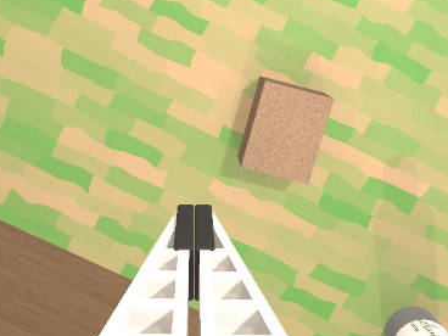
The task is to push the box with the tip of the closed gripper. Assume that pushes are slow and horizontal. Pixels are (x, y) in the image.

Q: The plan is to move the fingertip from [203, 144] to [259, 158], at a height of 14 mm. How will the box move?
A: It slides, and turns counterclockwise by about 25° (seen from above).
